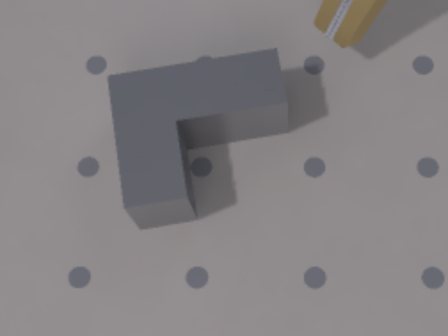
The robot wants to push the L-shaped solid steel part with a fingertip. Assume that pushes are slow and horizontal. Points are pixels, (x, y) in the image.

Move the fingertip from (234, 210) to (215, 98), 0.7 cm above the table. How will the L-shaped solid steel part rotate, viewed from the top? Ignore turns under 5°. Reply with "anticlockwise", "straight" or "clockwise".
anticlockwise
